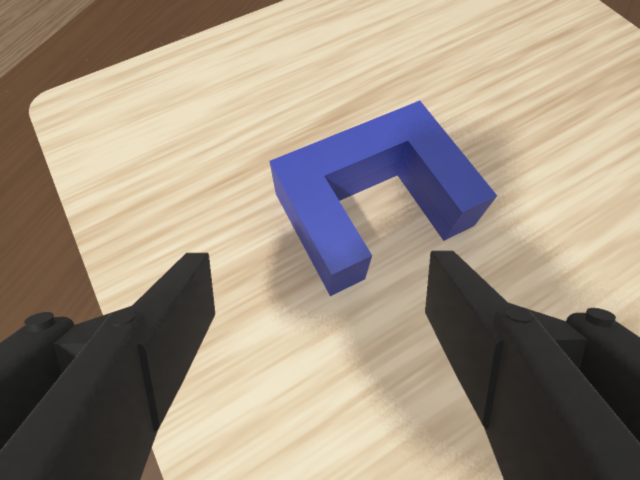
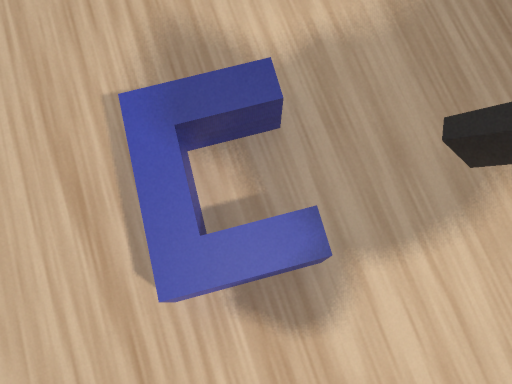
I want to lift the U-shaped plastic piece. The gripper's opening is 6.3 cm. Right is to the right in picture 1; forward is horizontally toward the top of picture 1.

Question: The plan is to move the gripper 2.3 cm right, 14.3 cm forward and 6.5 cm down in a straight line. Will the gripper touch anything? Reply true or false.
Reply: true
